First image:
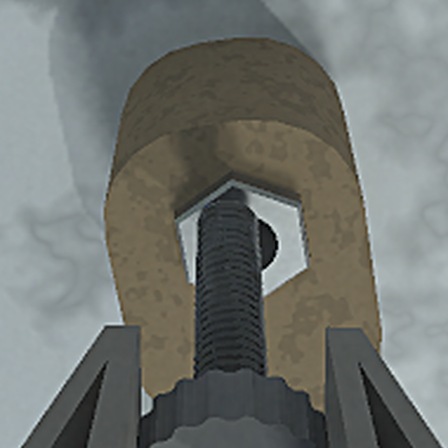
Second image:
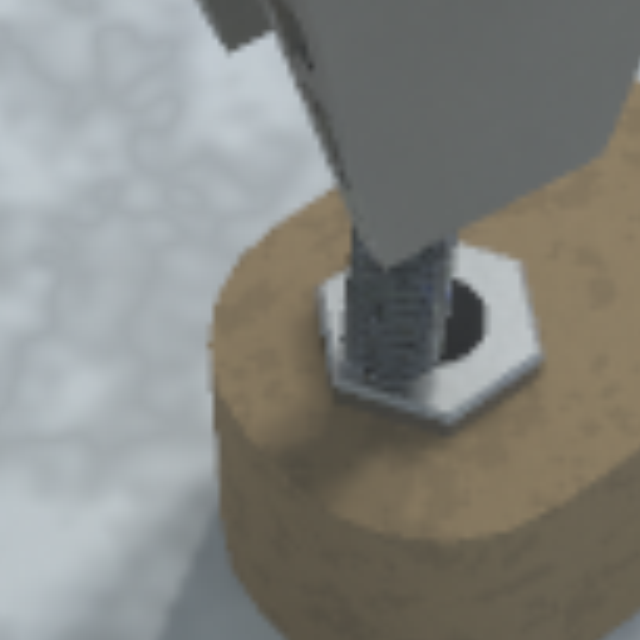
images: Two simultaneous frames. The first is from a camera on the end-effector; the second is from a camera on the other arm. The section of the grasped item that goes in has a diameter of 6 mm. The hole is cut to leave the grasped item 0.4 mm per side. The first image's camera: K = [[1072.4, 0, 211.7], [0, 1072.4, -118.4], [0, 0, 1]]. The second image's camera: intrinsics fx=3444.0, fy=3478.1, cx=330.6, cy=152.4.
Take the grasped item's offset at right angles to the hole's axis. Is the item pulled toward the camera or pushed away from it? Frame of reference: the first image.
pulled
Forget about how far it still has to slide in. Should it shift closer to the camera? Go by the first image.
No
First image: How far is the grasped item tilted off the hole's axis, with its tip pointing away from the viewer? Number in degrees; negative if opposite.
-6
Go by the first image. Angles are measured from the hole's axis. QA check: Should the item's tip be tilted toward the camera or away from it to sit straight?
The tip should be tilted 6° away from the camera.
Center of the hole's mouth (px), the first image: [243, 245]
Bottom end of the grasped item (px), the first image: [227, 224]
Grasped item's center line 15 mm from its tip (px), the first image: [230, 347]
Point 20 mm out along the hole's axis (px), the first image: [247, 398]
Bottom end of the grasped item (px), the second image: [390, 345]
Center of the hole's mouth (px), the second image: [429, 319]
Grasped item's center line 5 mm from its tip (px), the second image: [398, 289]
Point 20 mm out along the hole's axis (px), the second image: [431, 96]
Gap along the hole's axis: 0.0016 m
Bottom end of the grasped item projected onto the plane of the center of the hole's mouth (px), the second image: [390, 362]
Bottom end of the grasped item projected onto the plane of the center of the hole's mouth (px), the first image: [227, 214]
